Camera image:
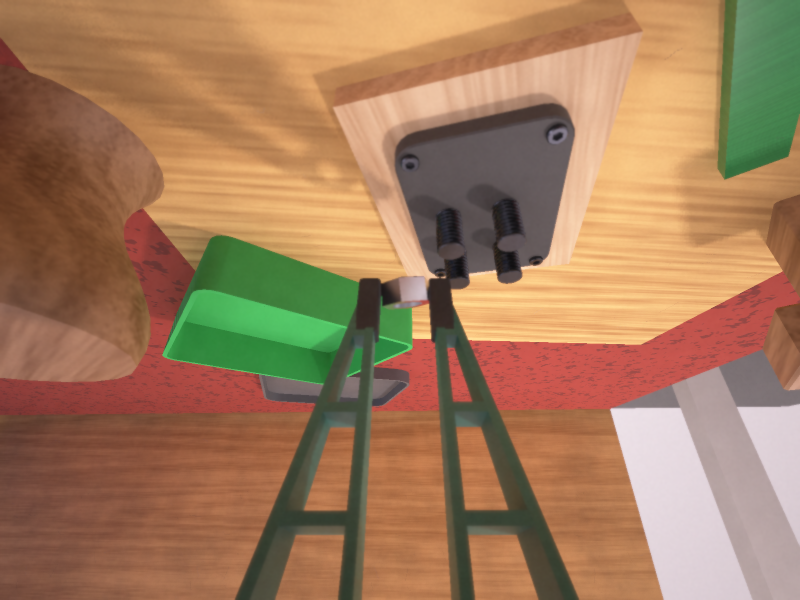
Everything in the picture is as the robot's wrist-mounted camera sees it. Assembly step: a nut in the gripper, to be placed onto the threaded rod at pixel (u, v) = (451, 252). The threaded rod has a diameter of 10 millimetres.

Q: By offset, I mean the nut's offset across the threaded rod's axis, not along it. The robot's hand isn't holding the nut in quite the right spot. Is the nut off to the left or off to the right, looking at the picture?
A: It's off to the left.
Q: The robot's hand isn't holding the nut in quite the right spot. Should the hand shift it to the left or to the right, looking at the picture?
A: It should shift it to the right.
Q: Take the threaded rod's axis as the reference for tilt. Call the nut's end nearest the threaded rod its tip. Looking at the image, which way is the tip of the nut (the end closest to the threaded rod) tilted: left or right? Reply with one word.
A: left
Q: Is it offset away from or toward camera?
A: Away
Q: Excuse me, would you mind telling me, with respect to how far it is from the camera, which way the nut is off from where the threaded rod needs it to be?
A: Too far from the camera
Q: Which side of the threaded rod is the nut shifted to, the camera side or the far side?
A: The far side, 7.0 mm.
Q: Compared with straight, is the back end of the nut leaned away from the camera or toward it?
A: Away from the camera
